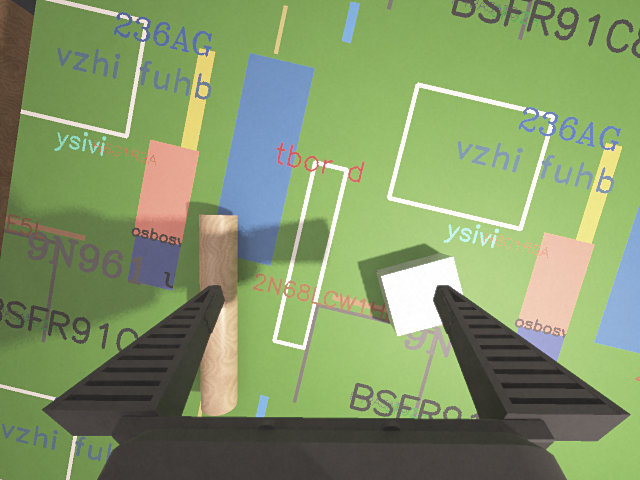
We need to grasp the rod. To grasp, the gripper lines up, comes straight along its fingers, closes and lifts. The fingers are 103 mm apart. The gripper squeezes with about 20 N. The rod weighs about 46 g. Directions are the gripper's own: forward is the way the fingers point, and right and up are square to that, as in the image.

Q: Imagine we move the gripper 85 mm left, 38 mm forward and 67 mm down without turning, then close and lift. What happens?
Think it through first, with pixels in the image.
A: Open fingertips: [144, 320] and [282, 320]
Their height above the table: 13 mm
Way in: clear.
The fingers overlap it by 18 mm from their tips.
Width at the pads: 25 mm
Once gripped, the pads press on it about 5° from head-on.
Weight: about 46 g
Center of mass: [219, 312]
The pads can hold that.
Answer: It's held firmly, and lifts cleanly.
